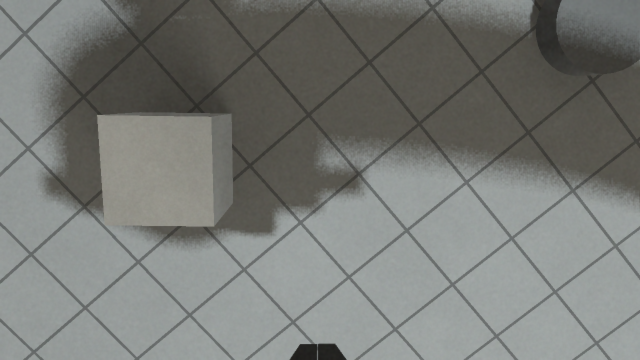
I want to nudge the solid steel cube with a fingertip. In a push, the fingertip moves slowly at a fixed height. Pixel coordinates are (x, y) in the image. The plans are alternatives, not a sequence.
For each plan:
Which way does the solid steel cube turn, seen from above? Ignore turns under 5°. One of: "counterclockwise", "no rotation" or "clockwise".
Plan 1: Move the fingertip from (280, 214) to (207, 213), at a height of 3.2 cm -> clockwise
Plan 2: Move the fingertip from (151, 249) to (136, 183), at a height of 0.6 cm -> clockwise
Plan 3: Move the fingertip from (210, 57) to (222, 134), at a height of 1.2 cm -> clockwise
